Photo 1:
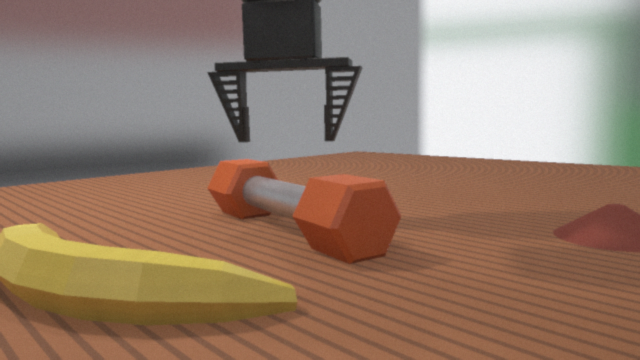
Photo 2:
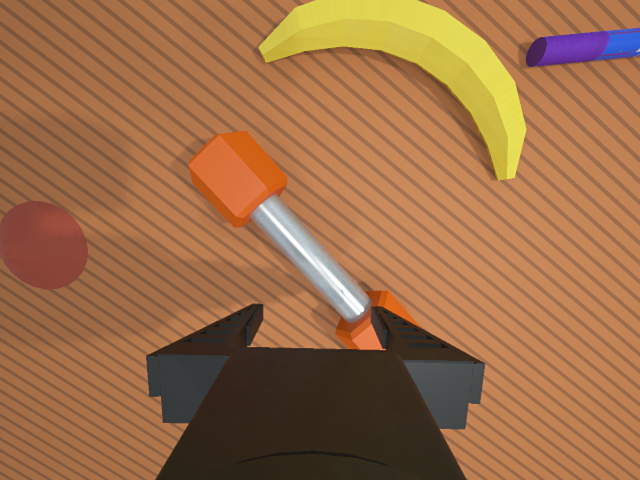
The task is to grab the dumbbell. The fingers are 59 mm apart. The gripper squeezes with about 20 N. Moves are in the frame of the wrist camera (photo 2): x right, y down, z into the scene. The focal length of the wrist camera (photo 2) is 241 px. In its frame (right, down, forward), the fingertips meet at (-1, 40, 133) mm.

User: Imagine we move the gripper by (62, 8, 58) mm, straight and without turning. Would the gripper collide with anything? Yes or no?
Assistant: Yes

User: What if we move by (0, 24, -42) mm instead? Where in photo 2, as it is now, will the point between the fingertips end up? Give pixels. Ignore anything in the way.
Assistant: (316, 408)

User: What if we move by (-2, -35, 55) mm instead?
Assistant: (315, 246)
